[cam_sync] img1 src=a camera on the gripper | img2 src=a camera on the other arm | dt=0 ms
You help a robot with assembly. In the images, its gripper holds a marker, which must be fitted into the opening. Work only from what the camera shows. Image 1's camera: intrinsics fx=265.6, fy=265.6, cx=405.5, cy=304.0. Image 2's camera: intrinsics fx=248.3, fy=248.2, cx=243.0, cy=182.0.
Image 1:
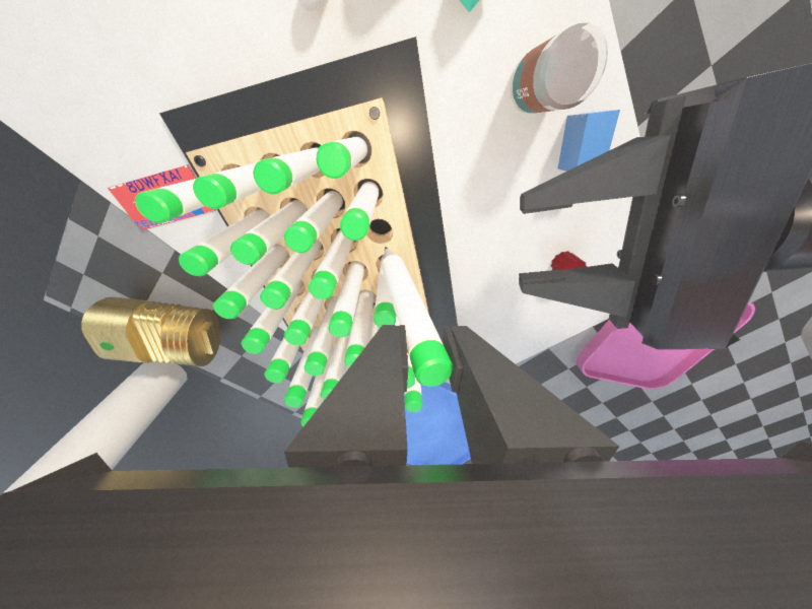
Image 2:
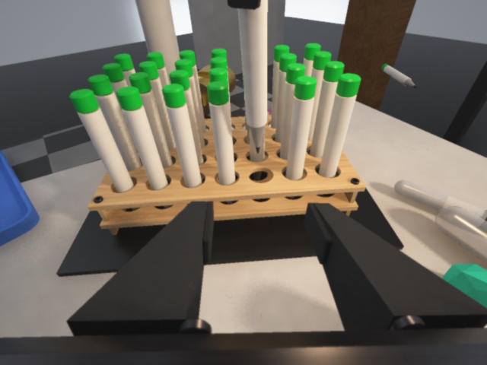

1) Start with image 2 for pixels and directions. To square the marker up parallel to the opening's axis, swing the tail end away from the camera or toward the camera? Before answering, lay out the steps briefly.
If it were straight, the marker would be seen about 56° from end-on
It's seen about 45° from end-on
Its tail end leans 56 - 45 = 11° toward the camera, so its leading end points away from the camera
Answer: Away

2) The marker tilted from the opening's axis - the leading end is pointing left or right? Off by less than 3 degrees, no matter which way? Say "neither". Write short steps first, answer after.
Leading end at (257, 152)
50 mm back along its center line: (255, 81)
If it were straight, that would be at (258, 74)
The difference has a component of 2.7 px left
At about 1.94 px/mm, that's 2.7 / 1.94 = 1.4 mm
Its tail end leans asin(1.4 / 50) = 2° that way, so its leading end points right
Answer: neither

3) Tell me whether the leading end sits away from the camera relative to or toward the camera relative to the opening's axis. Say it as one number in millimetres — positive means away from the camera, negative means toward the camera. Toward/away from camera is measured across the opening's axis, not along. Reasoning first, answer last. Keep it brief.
Image 2: leading end at (257, 152), opening at (260, 174)
Image 1: leading end at (385, 247), opening at (379, 232)
Let g be the gap along the axis, d the offset away from image 2's camera, and s the offset to the right in image 2
s ≈ -2.1 mm
In image 2 it looks 14.5 mm out along the axis: 0.77 g + 0.63 d = 14.5
In image 1 it looks 5.3 mm across the axis (right is positive): -0.95 d - 0.31 s = 5.3
Solving: g = 22.8 mm, d = -4.9 mm
Answer: -4.9
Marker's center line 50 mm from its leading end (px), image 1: (401, 288)
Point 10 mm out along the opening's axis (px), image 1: (378, 237)
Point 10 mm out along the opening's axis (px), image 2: (260, 163)
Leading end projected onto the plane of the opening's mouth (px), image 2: (257, 178)
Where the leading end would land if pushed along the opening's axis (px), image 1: (386, 234)

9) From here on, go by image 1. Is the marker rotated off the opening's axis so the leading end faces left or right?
Left

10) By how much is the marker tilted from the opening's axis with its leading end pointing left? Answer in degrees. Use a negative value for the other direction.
10
